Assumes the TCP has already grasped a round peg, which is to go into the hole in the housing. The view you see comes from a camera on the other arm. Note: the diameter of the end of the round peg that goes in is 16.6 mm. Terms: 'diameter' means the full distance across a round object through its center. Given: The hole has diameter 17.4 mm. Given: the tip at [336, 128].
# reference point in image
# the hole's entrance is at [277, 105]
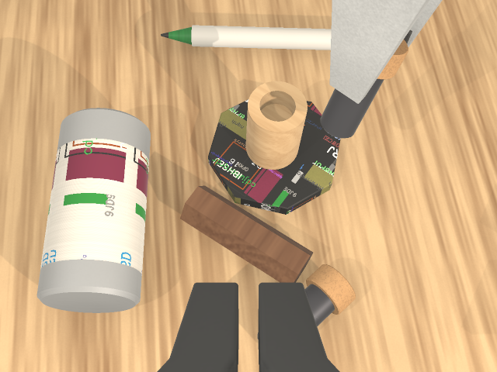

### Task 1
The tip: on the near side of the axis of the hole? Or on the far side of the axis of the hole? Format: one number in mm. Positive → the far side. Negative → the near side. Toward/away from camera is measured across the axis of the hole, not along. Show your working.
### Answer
Tip at [336, 128], hole at [277, 105]
Gap along the axis ≈ 10.8 mm
Pushed straight in, it lands at [332, 139]
Its miss has a component of 21.5 px to the near side
Scale that way ≈ 1.81 px/mm
Offset = 21.5 / 1.81 = 11.9 mm
Final answer: -11.9
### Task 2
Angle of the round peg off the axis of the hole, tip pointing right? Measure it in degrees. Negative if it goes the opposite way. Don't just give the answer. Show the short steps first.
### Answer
Tip at [336, 128]
10 mm back along its center line: [344, 111]
If it were straight, that would be at [340, 116]
The difference has a component of 3.9 px right
At about 2.31 px/mm, that's 3.9 / 2.31 = 1.7 mm
Its upper end leans asin(1.7 / 10) = 10° that way, so its tip points left
Final answer: -10
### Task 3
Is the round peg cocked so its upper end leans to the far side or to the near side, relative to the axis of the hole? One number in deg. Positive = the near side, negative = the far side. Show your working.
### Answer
If it were straight, the round peg would be seen about 32° from end-on
It's seen about 55° from end-on
Its upper end leans 55 - 32 = 23° to the far side, so its tip points to the near side
Final answer: -23
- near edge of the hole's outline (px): [273, 121]
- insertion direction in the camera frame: [-0.03, 0.42, 0.91]
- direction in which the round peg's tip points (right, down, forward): [-0.28, 0.67, 0.69]
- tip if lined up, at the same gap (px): [279, 93]
